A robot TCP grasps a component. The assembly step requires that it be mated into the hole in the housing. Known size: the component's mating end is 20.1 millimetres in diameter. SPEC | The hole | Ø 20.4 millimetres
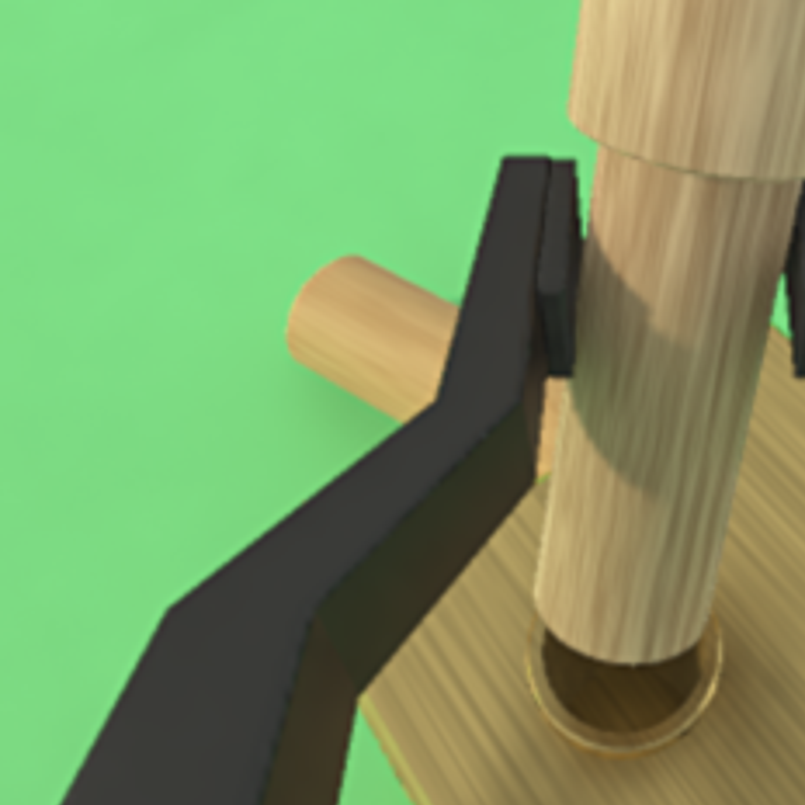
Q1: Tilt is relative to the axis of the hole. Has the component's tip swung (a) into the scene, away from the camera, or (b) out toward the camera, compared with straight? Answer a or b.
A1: b
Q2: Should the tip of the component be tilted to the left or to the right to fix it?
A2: The tip should be tilted to the right.
